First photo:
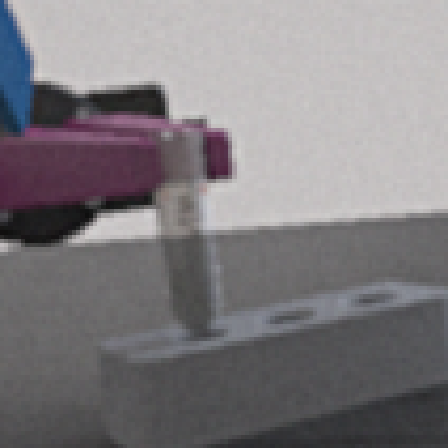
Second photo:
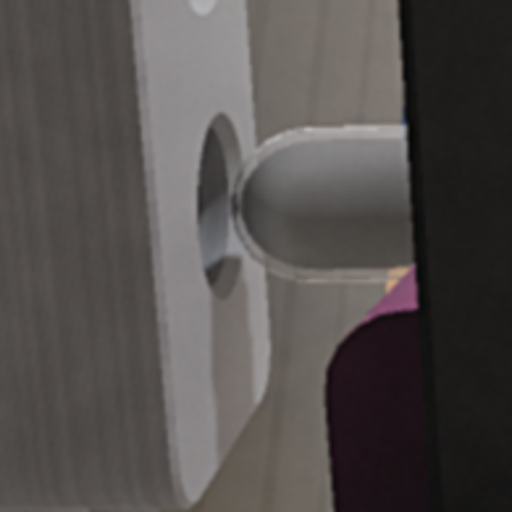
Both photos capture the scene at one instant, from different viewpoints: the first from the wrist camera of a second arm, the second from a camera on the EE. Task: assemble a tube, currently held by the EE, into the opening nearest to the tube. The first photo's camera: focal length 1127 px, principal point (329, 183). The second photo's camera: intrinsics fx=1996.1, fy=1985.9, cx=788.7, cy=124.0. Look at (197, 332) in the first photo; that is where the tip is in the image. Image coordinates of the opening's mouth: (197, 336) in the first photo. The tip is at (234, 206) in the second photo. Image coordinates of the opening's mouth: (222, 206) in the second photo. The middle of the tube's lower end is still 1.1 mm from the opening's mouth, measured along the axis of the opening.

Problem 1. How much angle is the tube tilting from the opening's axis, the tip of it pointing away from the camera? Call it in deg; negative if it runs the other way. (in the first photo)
0
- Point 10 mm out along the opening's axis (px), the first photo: (193, 299)
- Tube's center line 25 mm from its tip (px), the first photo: (186, 239)
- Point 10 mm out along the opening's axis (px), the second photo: (330, 205)
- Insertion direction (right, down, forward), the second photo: [-1.00, 0.01, -0.03]
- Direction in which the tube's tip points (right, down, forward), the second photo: [-1.00, 0.02, -0.03]
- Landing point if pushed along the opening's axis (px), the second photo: (222, 206)
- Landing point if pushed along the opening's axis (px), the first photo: (197, 336)

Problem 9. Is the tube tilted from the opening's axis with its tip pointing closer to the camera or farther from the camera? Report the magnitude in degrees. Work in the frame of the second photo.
0 deg

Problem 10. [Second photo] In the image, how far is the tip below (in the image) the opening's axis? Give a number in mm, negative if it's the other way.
0.0

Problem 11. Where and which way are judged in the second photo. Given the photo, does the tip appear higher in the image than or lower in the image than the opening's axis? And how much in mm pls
0.0 mm
